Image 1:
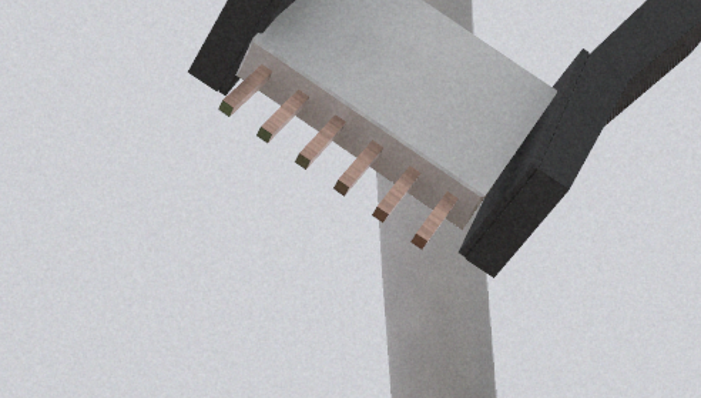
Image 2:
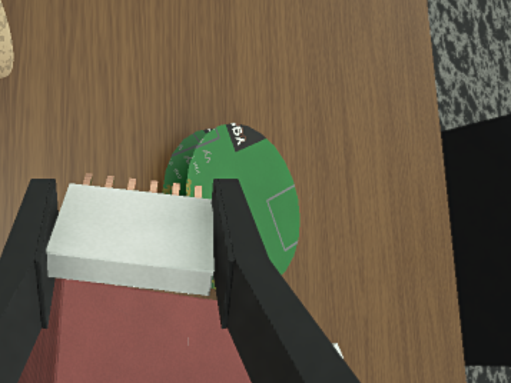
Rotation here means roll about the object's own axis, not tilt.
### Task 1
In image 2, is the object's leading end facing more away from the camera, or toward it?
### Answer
away
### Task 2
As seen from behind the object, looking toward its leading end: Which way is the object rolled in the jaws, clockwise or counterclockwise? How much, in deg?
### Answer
clockwise, 4°
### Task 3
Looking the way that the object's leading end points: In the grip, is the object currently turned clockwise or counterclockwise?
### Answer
clockwise
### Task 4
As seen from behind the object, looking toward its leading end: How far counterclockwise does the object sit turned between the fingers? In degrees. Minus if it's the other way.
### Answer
-4
